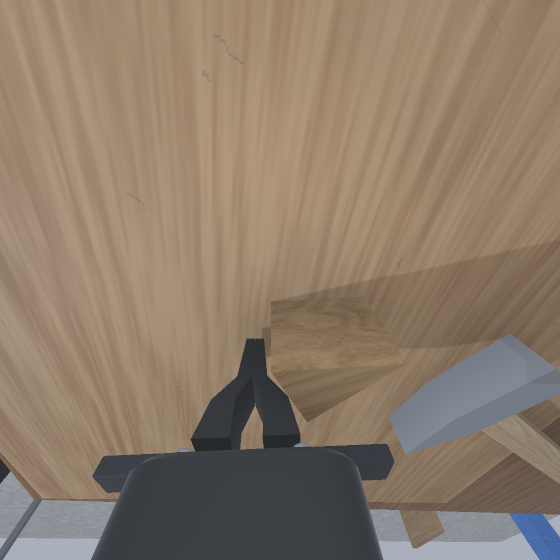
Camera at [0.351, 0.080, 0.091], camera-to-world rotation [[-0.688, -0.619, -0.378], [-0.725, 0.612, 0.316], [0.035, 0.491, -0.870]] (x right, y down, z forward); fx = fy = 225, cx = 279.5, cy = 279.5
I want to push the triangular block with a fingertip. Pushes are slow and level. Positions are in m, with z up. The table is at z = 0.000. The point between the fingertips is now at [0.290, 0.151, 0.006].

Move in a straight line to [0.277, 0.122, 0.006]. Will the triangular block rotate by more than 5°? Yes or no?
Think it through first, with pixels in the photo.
The push goes from [256, 353] to [314, 338].
In the photo, it goes mostly right.
The center of mass is at [317, 345]. Projected to the push's height, it's at [311, 323].
The push's line passes below the center of mass.
Pushing right, below the center of mass, turns it counterclockwise.
Answer: Yes

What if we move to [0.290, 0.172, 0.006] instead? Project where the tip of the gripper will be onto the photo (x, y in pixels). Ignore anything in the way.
[230, 372]
